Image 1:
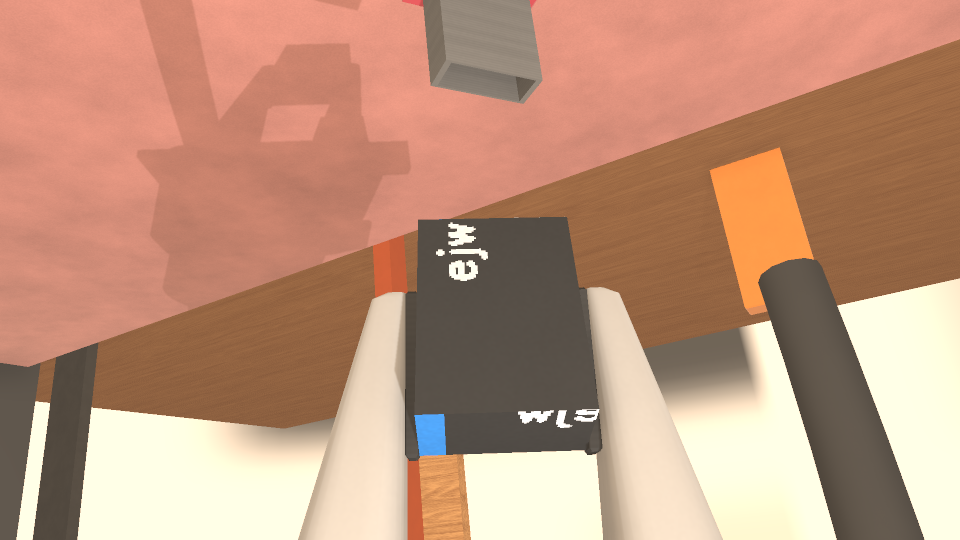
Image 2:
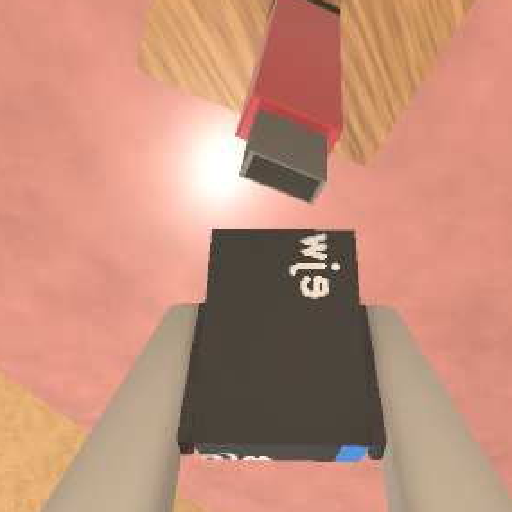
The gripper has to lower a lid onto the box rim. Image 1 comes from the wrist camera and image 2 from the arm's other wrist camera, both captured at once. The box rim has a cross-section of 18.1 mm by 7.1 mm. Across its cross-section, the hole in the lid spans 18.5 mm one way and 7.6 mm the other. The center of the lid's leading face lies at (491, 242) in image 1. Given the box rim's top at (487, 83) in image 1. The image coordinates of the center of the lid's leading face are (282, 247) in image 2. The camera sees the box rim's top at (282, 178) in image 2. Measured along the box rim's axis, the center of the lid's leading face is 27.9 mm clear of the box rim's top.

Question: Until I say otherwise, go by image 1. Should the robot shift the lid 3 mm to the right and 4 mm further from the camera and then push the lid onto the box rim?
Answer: Not yet. That move goes the wrong way. Tilt the lid's back end 17° further from the camera, pivoting on its leading end. Roll it 23° clockwise, as seen from its back end. Move the lid 3 mm to the right and 4 mm nearer to the camera. Then push it straight on.
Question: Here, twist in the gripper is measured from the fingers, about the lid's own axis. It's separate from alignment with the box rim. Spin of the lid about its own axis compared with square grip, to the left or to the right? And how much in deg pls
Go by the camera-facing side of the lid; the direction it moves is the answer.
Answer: 0°
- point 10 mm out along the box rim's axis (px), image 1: (493, 132)
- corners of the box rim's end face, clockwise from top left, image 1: (446, 59), (542, 80), (523, 103), (430, 85)
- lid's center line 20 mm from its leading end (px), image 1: (499, 346)
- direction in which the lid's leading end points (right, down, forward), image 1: [-0.04, -0.78, 0.63]
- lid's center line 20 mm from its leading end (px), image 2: (281, 359)
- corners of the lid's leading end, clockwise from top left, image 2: (212, 227), (354, 228), (346, 265), (219, 264)
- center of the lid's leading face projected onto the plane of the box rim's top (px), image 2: (292, 161)
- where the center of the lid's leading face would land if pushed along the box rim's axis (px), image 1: (474, 100)
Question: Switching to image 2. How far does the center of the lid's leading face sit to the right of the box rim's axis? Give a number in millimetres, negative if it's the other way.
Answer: 2
